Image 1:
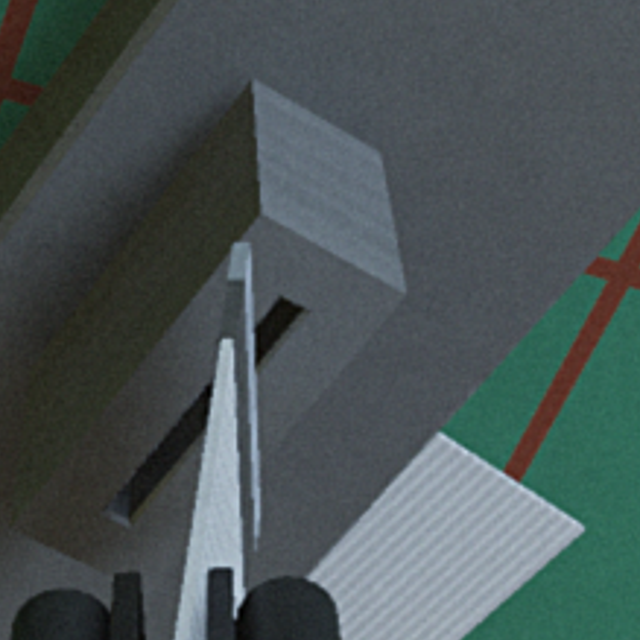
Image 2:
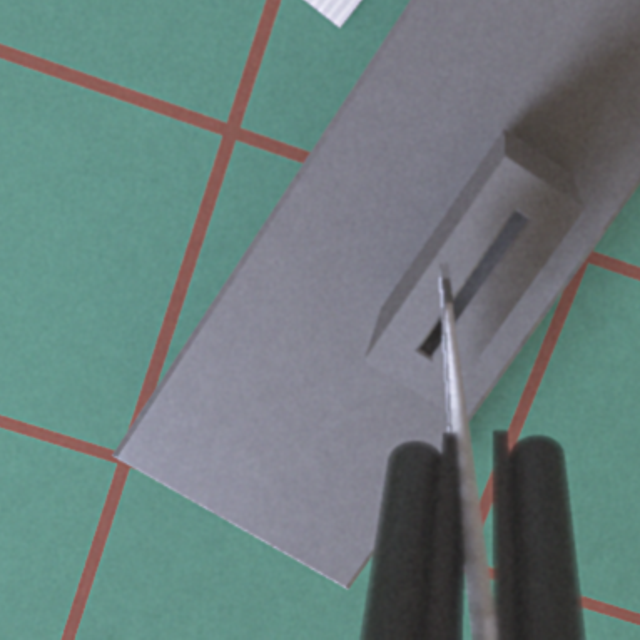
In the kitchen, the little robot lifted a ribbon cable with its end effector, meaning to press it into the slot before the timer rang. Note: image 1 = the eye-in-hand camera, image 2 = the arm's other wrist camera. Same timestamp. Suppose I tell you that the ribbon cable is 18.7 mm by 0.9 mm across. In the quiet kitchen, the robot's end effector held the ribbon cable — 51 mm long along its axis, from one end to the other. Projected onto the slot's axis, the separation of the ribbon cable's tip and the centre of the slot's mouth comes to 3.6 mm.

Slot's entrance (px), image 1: [202, 415]
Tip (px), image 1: [247, 382]
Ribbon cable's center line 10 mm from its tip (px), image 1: [233, 489]
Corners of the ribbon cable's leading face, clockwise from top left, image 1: [233, 242], [250, 242], [260, 512], [244, 512]
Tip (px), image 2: [447, 343]
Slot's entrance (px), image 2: [473, 285]
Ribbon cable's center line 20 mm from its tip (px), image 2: [460, 448]
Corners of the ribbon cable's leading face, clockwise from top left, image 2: [439, 263], [447, 262], [456, 419], [447, 420]
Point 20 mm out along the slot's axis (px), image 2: [467, 361]
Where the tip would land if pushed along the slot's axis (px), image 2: [449, 330]
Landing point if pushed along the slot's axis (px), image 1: [245, 344]
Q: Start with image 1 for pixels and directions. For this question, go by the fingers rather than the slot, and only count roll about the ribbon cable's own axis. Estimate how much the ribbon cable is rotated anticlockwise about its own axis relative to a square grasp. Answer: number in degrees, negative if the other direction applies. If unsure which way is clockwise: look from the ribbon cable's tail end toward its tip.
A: 0
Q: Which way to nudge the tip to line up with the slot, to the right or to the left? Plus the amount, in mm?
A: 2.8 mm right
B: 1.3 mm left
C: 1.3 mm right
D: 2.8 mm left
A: D
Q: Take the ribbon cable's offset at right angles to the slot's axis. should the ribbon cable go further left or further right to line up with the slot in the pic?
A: further left
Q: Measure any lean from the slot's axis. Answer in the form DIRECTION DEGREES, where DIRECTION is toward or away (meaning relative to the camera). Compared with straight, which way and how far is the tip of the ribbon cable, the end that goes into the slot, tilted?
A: away 4
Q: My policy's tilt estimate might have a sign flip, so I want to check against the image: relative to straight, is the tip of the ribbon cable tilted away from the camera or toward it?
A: The tip is tilted away from the camera.
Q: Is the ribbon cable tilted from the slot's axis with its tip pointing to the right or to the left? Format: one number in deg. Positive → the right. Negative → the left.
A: 6
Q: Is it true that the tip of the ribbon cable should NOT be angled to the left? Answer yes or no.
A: no
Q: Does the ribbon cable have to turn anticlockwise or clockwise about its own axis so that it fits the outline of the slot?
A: Clockwise
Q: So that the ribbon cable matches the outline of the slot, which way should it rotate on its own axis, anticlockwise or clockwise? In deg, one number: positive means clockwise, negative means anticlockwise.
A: 36
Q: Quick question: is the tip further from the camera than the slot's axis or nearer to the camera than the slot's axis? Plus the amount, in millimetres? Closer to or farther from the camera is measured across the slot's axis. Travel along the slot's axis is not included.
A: Nearer, 5.2 mm
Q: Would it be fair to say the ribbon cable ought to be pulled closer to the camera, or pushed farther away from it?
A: pushed
